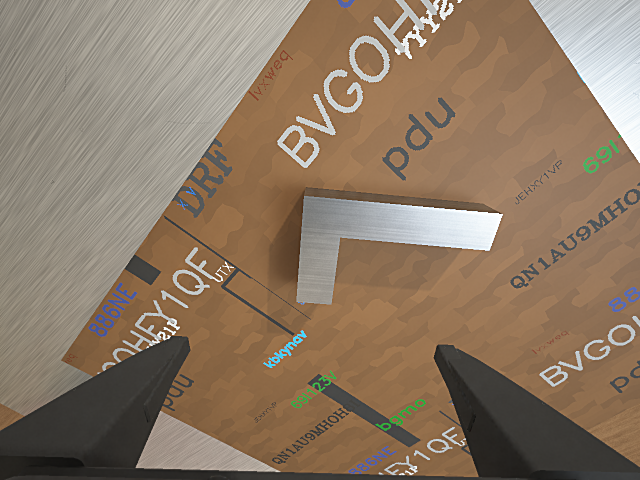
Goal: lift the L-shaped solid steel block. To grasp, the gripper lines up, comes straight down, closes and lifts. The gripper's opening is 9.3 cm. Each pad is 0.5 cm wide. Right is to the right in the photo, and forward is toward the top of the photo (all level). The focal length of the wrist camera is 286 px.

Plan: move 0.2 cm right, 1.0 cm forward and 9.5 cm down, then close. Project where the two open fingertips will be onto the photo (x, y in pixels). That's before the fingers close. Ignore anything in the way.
(249, 227) and (388, 232)

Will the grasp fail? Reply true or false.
true

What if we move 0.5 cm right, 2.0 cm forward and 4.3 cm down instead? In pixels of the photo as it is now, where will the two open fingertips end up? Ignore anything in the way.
(230, 247) and (420, 254)

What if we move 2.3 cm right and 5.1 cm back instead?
(260, 431) and (466, 436)

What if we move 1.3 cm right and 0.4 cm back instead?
(225, 350) and (465, 357)

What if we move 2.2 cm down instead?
(210, 307) and (416, 314)

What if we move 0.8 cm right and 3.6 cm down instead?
(236, 290) and (424, 296)

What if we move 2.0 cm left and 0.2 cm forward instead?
(134, 338) and (381, 345)
